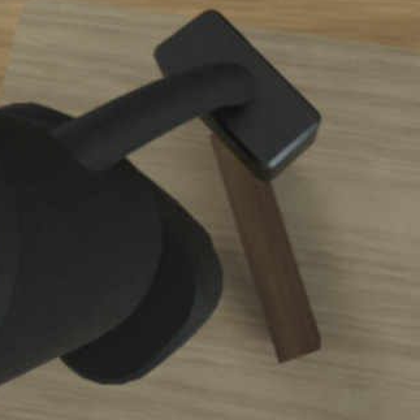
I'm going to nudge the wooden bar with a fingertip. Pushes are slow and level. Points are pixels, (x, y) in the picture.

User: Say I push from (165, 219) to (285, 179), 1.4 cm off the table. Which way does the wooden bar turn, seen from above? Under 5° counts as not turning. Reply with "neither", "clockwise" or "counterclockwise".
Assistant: clockwise
